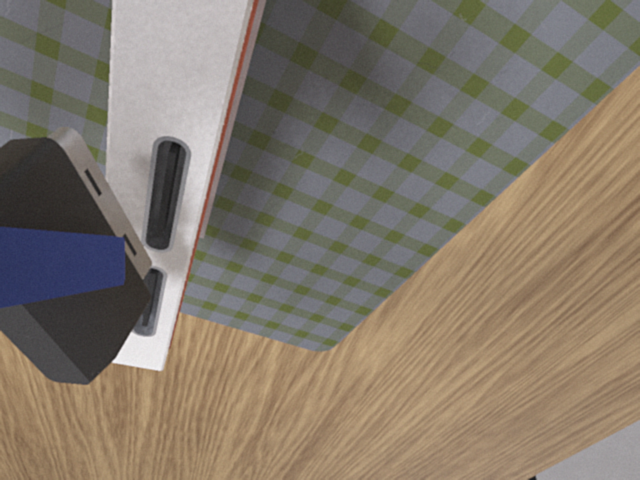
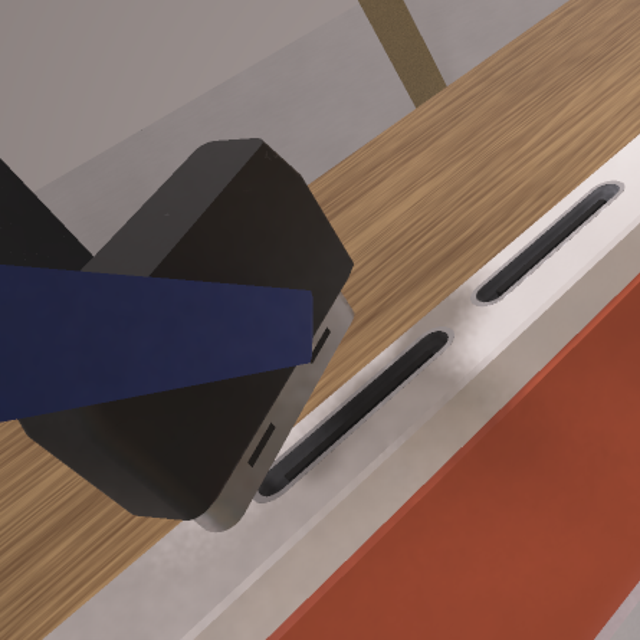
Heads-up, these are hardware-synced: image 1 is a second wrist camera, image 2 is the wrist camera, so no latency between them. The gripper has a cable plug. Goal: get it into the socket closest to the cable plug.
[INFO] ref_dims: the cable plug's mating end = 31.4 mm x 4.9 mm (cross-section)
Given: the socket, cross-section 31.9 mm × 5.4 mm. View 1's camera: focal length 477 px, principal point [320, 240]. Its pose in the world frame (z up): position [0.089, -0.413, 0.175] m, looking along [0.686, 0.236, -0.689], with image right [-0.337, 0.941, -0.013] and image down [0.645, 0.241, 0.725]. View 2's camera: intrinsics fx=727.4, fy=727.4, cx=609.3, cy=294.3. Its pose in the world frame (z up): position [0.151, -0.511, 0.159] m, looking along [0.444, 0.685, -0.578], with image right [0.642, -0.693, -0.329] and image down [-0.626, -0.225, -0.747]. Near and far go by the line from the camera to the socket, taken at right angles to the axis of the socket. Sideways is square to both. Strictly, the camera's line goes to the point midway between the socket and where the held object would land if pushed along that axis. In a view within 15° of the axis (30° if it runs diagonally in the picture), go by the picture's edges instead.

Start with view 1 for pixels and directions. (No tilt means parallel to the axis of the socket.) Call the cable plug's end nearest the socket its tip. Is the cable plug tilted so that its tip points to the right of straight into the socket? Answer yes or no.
yes

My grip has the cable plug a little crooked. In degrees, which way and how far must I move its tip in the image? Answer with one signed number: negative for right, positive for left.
11°

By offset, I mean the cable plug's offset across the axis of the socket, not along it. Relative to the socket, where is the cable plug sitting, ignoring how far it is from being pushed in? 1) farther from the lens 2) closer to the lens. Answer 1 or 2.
2

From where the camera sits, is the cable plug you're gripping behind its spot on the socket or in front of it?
In front

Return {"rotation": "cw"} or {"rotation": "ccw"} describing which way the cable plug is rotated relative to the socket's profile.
{"rotation": "ccw"}

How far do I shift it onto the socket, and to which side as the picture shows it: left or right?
9 mm to the right

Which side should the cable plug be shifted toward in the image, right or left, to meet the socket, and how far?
Right, 9 mm
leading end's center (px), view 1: [109, 204]
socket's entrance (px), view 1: [164, 201]
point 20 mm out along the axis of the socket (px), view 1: [137, 275]
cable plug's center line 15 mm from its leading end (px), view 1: [60, 264]
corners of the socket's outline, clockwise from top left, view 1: [158, 137], [188, 146], [168, 251], [144, 245]
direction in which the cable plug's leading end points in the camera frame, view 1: [0.19, -0.67, 0.72]
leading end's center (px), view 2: [287, 407]
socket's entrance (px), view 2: [358, 407]
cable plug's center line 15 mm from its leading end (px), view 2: [214, 321]
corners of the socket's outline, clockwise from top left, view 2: [253, 484], [434, 328], [453, 338], [268, 501]
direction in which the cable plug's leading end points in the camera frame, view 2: [0.19, 0.69, 0.70]
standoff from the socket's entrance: 12 mm
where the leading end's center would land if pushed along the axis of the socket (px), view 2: [341, 467]
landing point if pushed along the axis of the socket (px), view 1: [128, 165]

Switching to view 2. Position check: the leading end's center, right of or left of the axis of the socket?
left
